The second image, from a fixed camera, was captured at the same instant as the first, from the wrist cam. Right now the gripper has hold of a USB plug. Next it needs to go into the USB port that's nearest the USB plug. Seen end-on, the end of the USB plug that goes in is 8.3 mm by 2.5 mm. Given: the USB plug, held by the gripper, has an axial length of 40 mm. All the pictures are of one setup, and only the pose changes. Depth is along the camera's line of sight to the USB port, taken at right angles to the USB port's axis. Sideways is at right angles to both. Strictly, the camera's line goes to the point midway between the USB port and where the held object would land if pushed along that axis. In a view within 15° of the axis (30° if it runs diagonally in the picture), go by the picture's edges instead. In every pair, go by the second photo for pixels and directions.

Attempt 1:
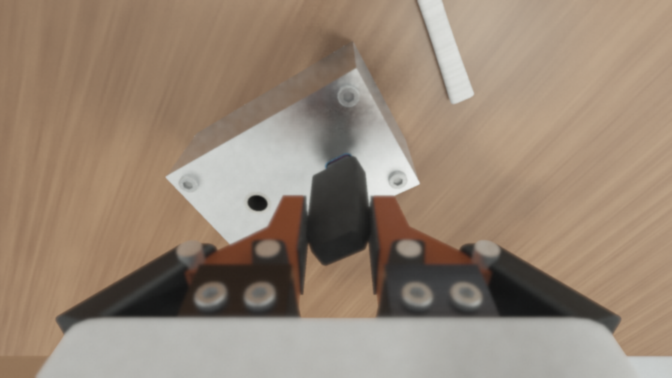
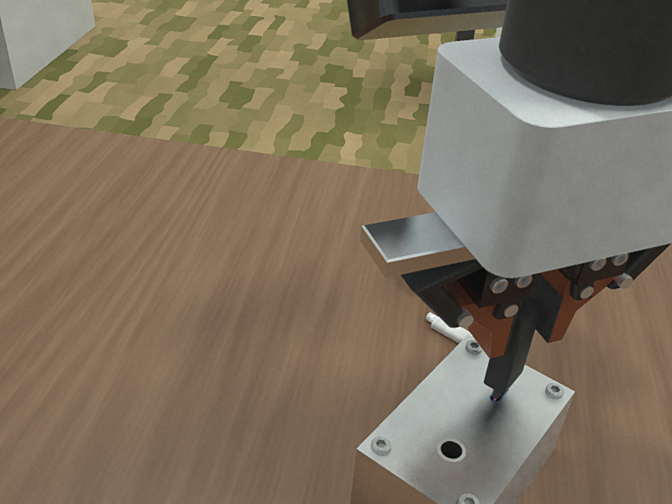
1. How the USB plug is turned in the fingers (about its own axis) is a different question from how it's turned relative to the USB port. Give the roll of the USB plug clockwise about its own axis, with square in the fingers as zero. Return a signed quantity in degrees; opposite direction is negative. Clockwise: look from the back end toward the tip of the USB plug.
-30
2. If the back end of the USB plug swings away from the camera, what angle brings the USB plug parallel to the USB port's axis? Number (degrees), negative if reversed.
0
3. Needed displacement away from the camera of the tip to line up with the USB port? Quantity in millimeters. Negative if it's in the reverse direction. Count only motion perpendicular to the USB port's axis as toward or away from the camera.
-0.2
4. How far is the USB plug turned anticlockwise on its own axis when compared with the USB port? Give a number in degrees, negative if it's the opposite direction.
0
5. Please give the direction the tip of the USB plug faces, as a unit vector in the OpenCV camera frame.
[-0.05, 0.79, 0.61]
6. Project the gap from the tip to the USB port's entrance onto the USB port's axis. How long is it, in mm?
0.9 mm

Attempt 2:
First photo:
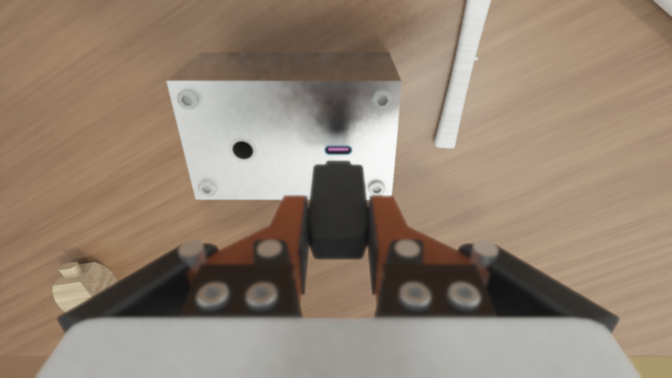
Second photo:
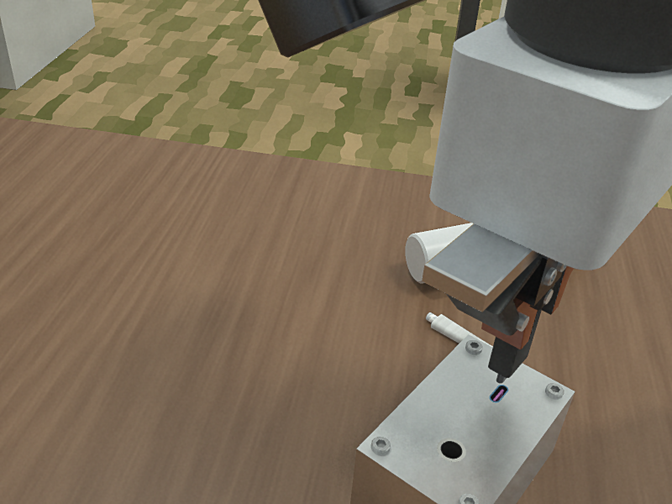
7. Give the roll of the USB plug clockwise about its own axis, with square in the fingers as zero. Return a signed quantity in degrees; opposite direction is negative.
0
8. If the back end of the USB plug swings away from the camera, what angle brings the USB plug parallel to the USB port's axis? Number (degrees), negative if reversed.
0
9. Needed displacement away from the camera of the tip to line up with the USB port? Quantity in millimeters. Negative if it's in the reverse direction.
0.0
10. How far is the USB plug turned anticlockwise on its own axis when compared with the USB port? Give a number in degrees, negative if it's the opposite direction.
0
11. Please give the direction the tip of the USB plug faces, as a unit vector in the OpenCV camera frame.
[-0.06, 0.79, 0.60]
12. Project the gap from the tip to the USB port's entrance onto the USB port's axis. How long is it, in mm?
8.6 mm

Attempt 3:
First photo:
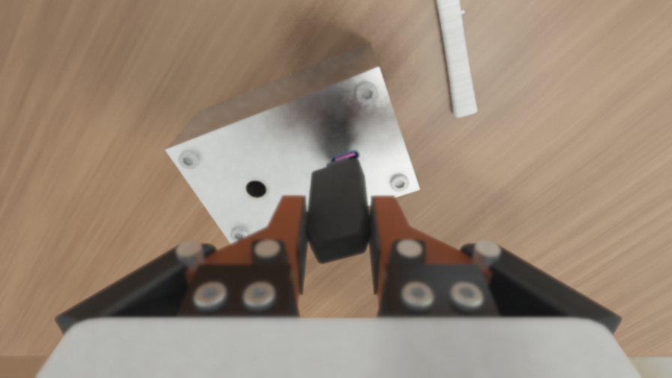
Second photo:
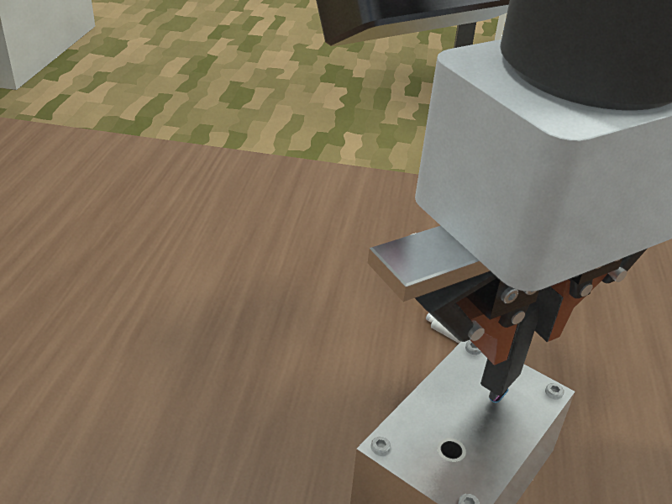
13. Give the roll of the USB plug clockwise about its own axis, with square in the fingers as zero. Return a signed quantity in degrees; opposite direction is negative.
-20
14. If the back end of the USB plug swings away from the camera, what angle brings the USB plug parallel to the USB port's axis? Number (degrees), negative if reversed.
1
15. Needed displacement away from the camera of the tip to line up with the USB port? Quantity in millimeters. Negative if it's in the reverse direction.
2.1
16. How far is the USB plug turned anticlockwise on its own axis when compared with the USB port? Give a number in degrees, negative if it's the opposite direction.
-2
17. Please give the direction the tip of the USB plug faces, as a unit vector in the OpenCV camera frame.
[-0.06, 0.78, 0.62]
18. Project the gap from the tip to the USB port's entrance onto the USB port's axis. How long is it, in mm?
2.1 mm

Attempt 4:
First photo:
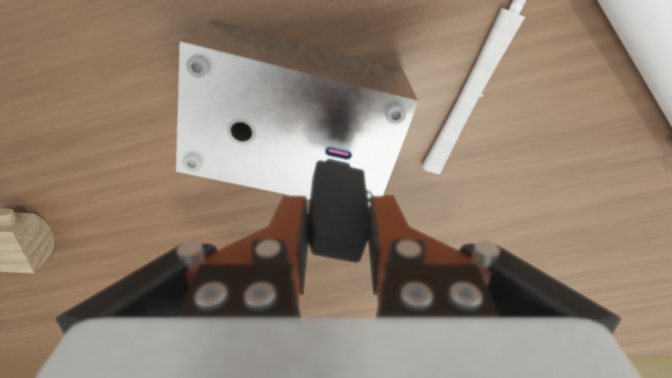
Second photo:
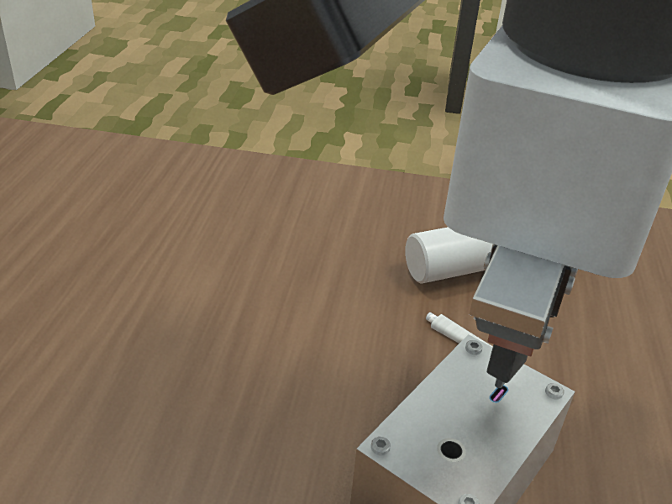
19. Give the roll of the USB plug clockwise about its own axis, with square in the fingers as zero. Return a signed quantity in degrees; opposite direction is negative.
14
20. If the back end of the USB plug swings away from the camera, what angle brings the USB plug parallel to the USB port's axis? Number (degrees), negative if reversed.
0
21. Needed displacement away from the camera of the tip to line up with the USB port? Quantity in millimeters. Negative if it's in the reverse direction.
0.1
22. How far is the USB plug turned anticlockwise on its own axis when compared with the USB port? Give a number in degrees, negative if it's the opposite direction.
0
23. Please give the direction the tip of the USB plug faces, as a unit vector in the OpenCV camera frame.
[-0.06, 0.80, 0.60]
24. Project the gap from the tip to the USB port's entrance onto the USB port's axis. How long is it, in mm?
6.4 mm

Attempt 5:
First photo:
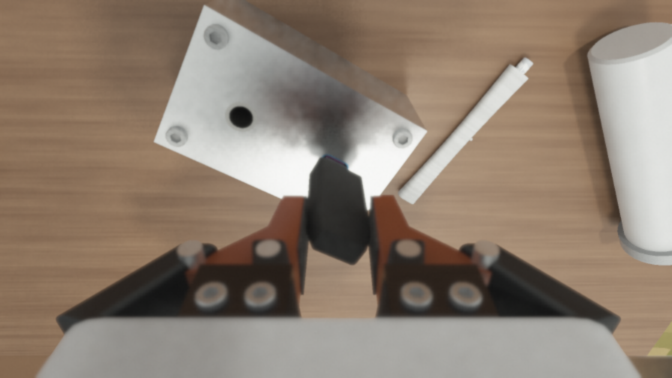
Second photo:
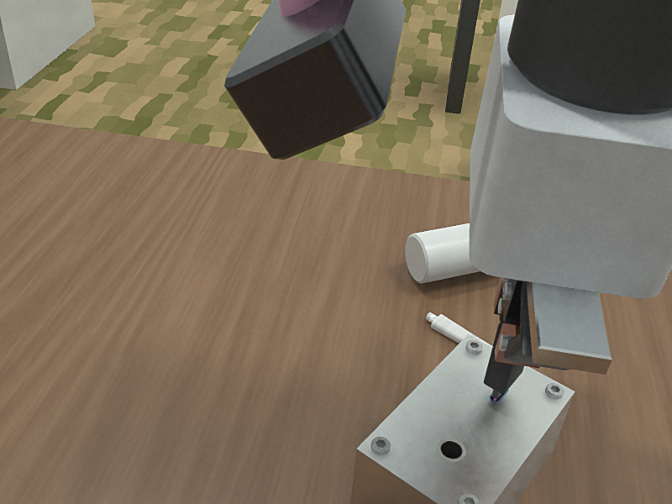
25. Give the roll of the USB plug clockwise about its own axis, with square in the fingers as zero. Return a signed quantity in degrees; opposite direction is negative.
30
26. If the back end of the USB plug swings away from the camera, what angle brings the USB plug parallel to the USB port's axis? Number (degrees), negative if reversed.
0
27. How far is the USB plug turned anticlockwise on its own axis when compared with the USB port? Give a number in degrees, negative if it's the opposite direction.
0
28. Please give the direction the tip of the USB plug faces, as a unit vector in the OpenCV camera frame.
[-0.06, 0.79, 0.61]
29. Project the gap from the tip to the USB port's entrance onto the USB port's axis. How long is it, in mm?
1.0 mm
